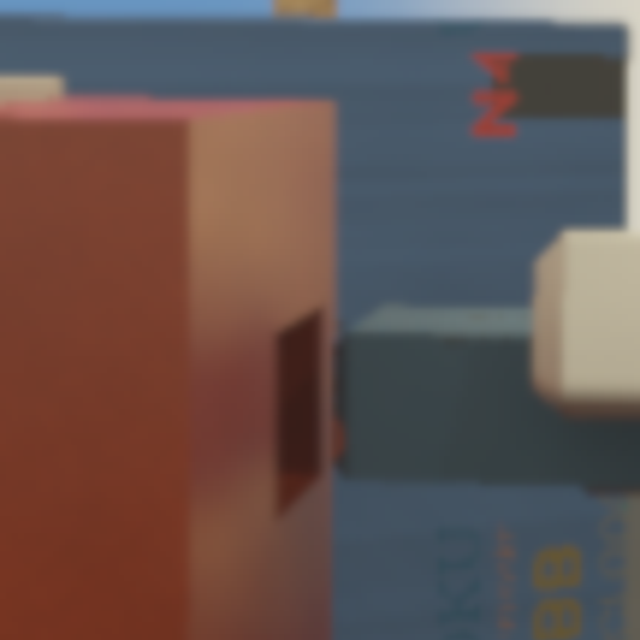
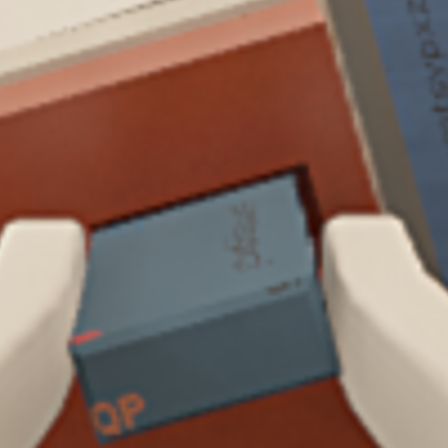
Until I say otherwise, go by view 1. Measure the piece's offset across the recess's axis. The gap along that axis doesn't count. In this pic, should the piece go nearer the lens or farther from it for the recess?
Farther

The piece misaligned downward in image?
No
